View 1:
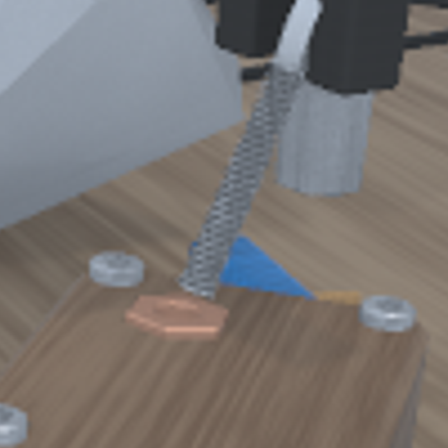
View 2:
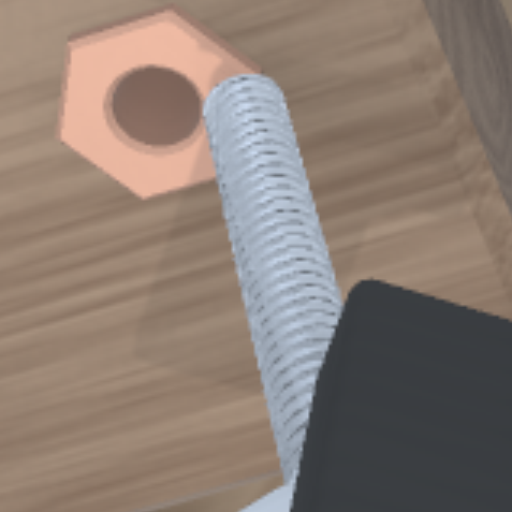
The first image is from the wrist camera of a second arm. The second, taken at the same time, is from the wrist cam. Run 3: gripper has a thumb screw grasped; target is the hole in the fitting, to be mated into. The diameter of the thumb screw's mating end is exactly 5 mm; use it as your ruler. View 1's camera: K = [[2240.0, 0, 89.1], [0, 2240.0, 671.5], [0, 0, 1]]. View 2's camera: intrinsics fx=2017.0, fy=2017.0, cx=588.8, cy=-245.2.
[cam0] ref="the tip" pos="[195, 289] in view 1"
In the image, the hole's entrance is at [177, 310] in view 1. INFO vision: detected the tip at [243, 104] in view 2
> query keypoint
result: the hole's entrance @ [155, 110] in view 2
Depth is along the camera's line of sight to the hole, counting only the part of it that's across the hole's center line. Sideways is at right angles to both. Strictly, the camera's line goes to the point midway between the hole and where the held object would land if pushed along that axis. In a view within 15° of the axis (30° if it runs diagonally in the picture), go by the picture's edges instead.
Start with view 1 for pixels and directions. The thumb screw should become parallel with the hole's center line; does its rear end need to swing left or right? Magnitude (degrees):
Left, 17.3°

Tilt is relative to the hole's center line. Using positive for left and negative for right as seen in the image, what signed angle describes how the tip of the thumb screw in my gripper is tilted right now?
17.3°

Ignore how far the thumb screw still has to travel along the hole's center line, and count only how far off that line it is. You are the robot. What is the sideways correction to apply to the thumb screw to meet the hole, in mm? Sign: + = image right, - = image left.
-1.9 mm

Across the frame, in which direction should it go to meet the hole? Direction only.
left

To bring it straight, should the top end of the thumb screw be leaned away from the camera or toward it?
Lean it 10.6 degrees toward the camera.

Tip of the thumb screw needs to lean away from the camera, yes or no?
Yes

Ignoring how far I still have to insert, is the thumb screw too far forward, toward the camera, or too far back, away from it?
It's too far back.

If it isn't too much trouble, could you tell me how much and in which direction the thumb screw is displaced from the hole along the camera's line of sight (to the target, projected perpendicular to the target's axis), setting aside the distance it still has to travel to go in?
5.2 mm away from the camera
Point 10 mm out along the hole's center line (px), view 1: [185, 231]
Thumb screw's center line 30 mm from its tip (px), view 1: [294, 56]
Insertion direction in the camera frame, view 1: [-0.07, 0.86, 0.50]
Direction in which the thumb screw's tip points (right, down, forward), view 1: [-0.38, 0.87, 0.32]
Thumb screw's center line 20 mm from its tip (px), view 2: [304, 348]
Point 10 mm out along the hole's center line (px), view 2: [119, 202]
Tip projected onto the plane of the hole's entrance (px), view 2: [245, 96]
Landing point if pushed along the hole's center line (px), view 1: [194, 297]
